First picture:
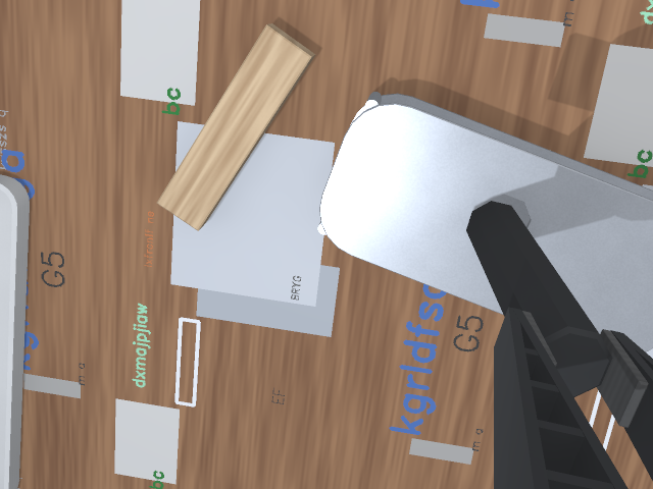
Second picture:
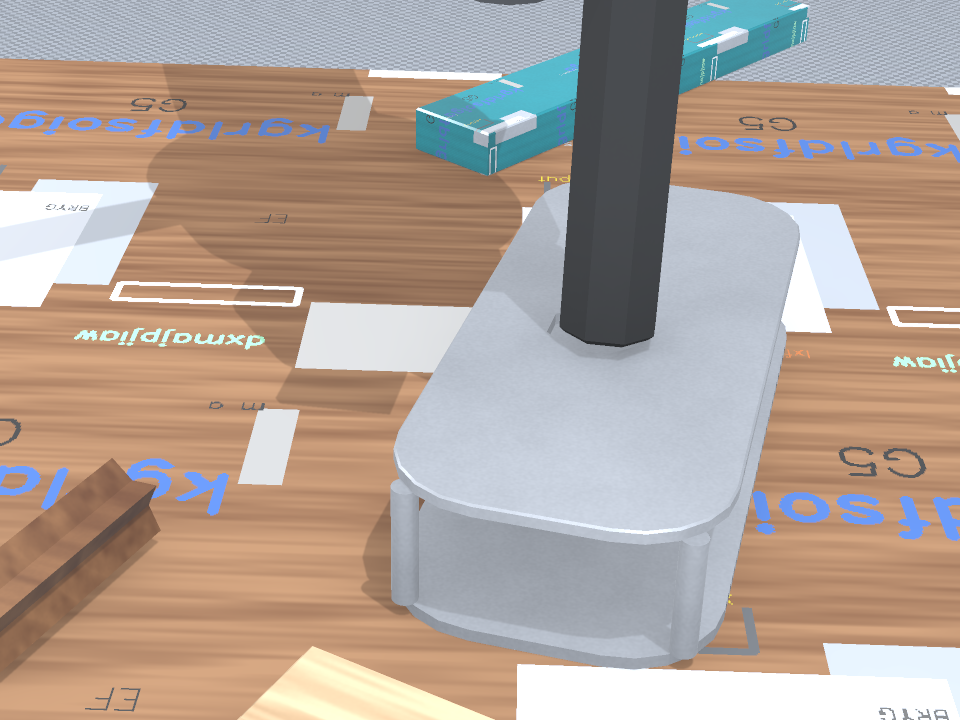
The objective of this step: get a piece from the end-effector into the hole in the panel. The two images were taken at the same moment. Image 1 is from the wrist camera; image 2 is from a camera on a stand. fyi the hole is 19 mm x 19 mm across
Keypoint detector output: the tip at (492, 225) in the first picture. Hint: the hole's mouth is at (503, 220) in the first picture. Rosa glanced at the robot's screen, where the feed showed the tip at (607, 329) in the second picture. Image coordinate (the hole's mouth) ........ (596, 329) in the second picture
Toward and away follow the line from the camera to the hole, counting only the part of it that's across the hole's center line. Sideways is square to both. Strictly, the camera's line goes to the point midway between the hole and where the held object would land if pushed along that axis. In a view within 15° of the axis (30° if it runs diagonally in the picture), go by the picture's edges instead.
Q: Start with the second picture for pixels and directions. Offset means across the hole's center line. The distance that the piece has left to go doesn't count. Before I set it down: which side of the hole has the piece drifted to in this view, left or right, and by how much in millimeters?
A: Right, 2.1 millimeters
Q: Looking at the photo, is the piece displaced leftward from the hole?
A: No
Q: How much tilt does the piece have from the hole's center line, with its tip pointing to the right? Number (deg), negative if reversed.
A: -1
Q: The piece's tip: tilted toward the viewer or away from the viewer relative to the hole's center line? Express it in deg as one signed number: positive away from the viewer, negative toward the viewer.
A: -5
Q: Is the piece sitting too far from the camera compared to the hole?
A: No
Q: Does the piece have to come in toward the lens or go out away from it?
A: out
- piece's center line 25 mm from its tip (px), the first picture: (506, 249)
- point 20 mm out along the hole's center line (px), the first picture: (509, 237)
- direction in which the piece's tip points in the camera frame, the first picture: [0.03, -0.36, 0.93]
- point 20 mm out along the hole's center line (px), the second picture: (602, 240)
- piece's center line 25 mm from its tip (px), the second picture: (617, 210)
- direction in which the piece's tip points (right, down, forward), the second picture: [-0.05, 0.91, 0.42]
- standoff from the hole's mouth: 2.1 mm
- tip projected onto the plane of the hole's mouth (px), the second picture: (606, 338)
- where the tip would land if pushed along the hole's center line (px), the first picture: (492, 223)
